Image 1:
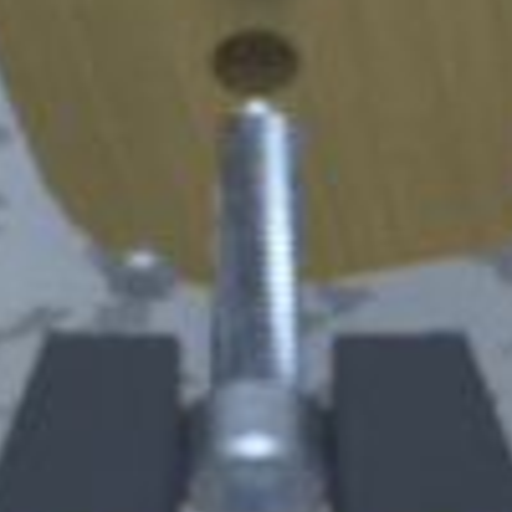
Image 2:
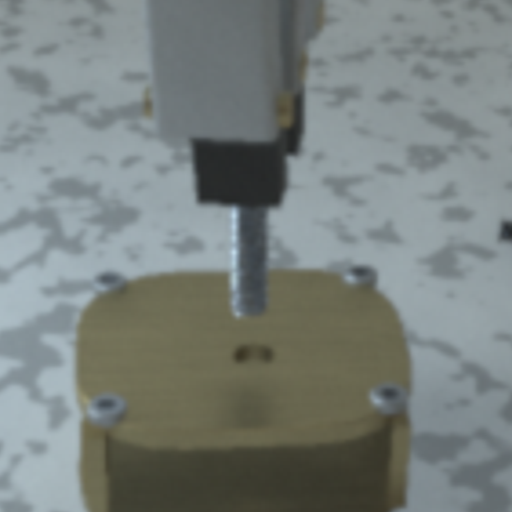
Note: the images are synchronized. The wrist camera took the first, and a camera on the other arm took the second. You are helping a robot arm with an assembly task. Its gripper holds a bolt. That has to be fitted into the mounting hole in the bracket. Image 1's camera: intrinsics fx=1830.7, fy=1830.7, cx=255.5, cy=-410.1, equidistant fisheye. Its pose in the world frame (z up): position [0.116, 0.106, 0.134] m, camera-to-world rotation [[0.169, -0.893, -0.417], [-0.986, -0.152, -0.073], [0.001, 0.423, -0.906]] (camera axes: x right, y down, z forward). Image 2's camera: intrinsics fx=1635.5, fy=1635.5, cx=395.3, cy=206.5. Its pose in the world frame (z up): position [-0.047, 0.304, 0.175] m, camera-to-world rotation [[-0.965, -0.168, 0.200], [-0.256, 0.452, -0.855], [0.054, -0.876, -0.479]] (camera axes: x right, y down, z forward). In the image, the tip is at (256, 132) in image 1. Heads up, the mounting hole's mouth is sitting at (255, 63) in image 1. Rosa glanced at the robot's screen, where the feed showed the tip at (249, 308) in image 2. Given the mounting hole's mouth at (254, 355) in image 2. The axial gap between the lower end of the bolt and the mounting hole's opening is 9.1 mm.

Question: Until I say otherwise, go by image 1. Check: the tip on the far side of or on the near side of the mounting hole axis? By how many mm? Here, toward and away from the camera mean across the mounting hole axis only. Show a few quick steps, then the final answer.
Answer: Image 1: tip at (256, 132), mounting hole at (255, 63)
Image 2: tip at (249, 308), mounting hole at (254, 355)
Let g be the gap along the axis, d the offset away from image 1's camera, and s the offset to the right in image 1
s ≈ 0.1 mm
In image 1 it looks 5.2 mm out along the axis: 0.64 g + 0.77 d = 5.2
In image 2 it looks 7.6 mm out along the axis: 0.83 g - 0.09 d + 0.55 s = 7.6
Solving: g = 9.0 mm, d = -0.7 mm
So: 0.7 mm to the near side
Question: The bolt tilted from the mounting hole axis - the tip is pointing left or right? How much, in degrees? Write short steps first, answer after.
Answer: Tip at (256, 132)
30 mm back along its center line: (256, 446)
If it were straight, that would be at (257, 450)
The difference has a component of 1.8 px left
At about 16.39 px/mm, that's 1.8 / 16.39 = 0.1 mm
Its back end leans asin(0.1 / 30) = 0° that way
So: 0 degrees
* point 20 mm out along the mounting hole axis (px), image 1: (255, 245)
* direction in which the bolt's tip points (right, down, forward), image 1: [0.00, -0.41, 0.91]
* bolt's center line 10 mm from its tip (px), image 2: (249, 255)
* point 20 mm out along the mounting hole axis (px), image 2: (255, 250)
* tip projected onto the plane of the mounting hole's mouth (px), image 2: (249, 354)
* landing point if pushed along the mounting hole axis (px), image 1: (256, 55)
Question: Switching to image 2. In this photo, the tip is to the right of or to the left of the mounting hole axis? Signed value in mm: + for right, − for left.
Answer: -0.8
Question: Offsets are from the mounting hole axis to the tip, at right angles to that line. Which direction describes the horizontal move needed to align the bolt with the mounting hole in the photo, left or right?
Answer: Right
